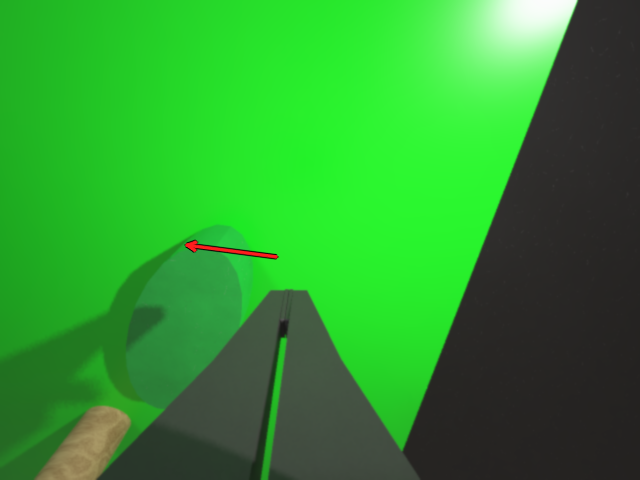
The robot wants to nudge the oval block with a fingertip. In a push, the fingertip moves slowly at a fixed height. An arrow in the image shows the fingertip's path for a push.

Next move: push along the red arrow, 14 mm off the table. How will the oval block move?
It slides, and turns counterclockwise by about 30° (seen from above).
